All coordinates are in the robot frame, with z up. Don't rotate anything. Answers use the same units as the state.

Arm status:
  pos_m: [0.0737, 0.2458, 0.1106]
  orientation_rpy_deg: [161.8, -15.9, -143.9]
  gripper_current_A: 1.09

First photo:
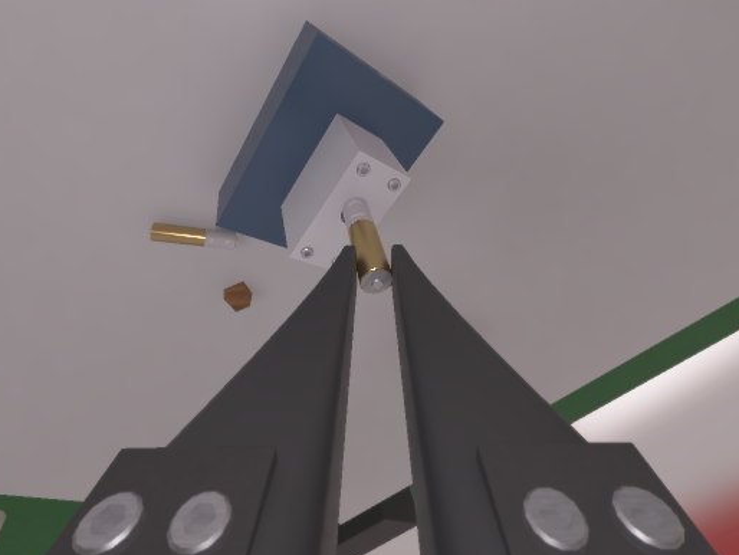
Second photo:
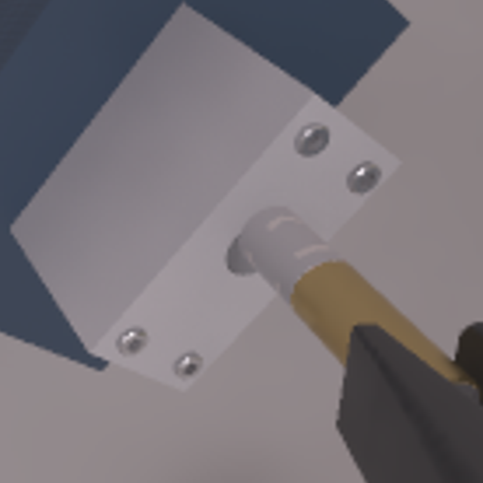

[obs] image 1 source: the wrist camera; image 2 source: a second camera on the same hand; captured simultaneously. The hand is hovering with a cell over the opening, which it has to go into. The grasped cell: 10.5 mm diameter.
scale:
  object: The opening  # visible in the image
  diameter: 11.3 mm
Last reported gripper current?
1.09 A
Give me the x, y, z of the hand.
[0.0737, 0.2458, 0.1106]
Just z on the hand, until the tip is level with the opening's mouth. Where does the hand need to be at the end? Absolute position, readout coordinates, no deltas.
[0.0737, 0.2458, 0.1095]
